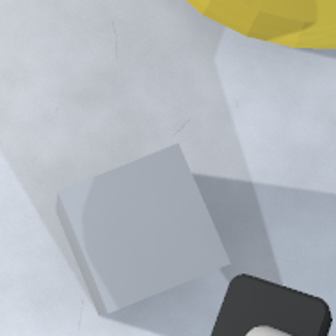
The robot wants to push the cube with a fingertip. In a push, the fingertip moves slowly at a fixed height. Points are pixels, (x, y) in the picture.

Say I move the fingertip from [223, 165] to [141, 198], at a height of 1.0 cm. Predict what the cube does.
It slides, and turns counterclockwise by about 30° (seen from above).

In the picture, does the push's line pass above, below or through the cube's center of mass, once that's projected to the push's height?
Above it

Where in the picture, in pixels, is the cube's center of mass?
[136, 235]

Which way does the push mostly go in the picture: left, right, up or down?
left
